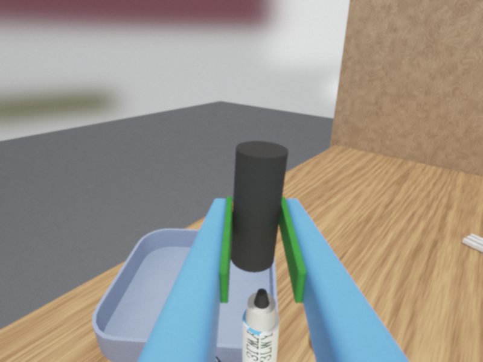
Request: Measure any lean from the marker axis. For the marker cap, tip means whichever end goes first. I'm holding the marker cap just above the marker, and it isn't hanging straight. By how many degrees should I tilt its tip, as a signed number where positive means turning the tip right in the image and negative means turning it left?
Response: 3.3°
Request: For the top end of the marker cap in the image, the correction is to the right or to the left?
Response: left
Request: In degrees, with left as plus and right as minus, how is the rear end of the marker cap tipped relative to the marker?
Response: -3.3°
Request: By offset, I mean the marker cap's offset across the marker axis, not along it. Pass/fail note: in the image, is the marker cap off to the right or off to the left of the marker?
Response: Off to the left
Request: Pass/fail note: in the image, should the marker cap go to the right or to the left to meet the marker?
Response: To the right
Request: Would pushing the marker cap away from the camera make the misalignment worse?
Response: Yes
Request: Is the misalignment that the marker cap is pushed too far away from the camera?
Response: Yes
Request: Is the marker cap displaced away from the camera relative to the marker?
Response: Yes
